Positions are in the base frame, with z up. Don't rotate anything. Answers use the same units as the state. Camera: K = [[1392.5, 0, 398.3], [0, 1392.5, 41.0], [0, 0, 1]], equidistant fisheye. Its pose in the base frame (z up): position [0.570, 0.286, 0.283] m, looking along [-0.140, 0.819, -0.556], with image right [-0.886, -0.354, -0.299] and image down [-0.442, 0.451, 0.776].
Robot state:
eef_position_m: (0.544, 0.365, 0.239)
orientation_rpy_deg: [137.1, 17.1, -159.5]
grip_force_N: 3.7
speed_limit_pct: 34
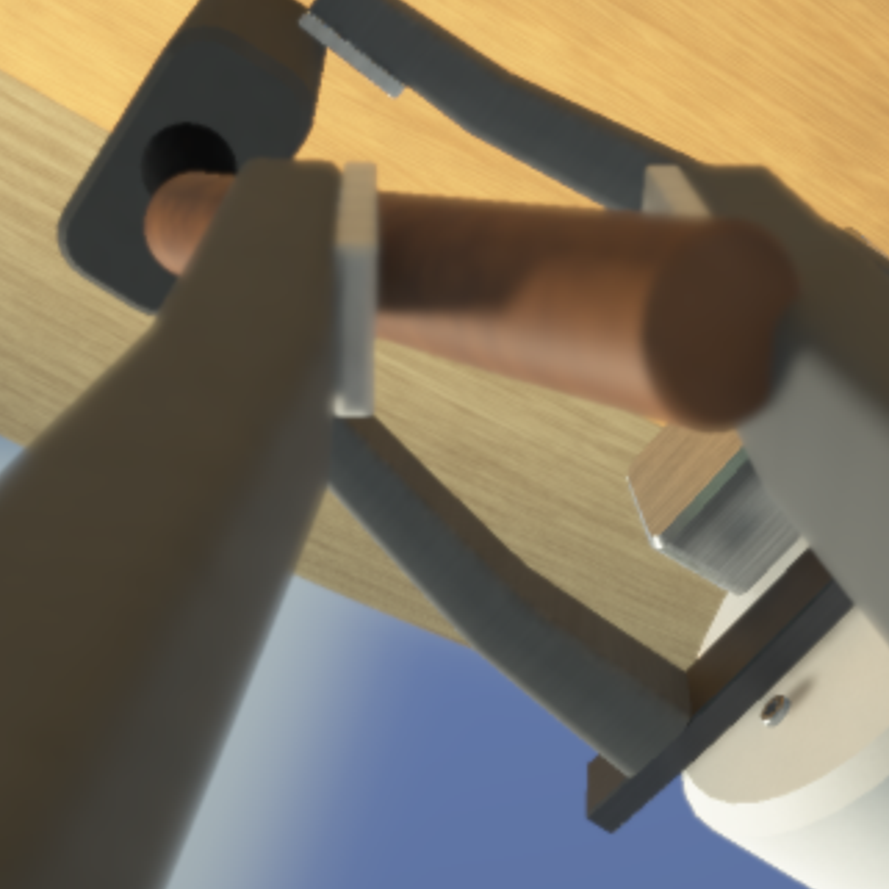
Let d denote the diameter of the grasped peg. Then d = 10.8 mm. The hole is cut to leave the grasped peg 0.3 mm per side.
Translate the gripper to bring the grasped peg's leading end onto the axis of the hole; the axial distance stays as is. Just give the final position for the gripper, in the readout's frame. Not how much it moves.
(0.547, 0.366, 0.240)
